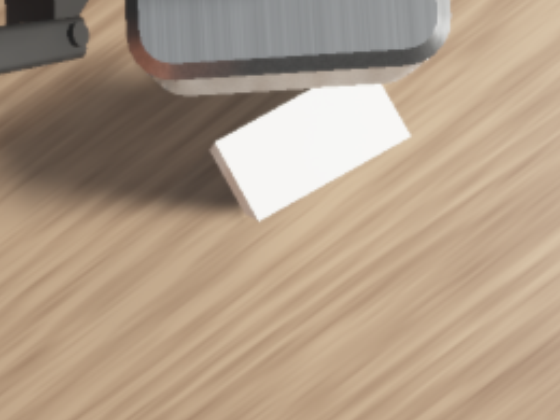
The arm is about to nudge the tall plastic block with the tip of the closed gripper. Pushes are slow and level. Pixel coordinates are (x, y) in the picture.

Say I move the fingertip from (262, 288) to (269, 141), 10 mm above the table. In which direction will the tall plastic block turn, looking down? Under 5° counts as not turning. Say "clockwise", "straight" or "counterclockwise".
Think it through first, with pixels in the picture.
In the picture, it goes mostly up.
The center of mass is at (300, 143). Projected to the push's height, it's at (292, 146).
The push's line passes left of the center of mass.
Pushing up, left of the center of mass, turns it clockwise.
Answer: clockwise
